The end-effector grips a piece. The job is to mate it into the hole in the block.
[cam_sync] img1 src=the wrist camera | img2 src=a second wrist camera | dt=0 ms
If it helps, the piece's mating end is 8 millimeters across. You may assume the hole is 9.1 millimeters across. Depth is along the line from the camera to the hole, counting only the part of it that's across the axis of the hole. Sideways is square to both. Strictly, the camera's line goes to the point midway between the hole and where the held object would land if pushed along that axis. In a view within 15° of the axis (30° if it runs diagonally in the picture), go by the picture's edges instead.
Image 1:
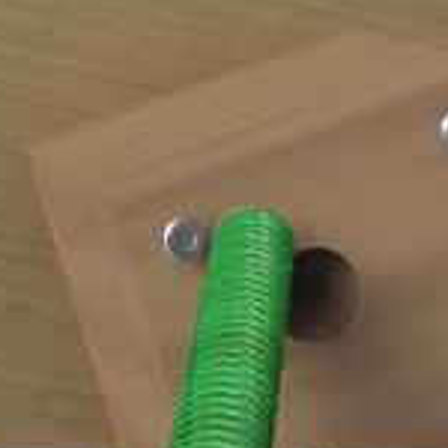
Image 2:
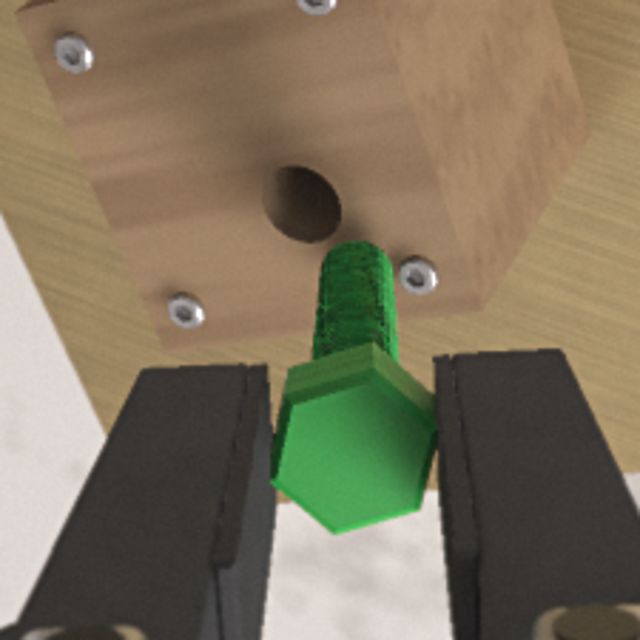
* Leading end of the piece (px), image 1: [253, 242]
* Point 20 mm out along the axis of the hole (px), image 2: [224, 298]
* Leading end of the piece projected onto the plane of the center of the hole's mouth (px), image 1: [244, 237]
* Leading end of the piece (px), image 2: [356, 275]
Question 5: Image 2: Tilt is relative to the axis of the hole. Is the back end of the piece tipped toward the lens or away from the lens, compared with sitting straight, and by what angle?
Toward the lens, 25°
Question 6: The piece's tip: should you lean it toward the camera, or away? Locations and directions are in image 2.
toward
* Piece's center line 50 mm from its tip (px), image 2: [353, 435]
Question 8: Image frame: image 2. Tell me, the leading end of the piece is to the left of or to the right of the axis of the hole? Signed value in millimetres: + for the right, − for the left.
+9.1
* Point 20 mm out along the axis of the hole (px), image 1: [389, 339]
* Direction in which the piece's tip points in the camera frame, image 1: [0.02, -0.24, 0.97]
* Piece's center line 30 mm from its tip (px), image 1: [226, 409]
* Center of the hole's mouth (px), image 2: [301, 204]
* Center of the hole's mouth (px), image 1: [314, 294]
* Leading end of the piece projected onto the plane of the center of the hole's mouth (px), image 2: [366, 261]
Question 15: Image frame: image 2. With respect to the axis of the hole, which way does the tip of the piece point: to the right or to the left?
Left
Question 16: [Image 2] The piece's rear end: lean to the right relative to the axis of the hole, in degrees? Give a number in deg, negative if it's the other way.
+8
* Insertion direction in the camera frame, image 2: [0.37, -0.57, 0.73]
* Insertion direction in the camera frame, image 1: [-0.35, 0.02, 0.94]
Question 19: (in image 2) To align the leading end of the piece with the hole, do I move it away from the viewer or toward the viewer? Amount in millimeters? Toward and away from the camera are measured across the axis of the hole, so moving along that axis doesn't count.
Toward, 0.7 mm
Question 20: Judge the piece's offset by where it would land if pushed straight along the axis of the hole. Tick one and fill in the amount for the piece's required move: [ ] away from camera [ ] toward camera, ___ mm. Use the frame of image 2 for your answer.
Toward camera, 0.7 mm
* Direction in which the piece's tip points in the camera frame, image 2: [0.03, -0.37, 0.93]
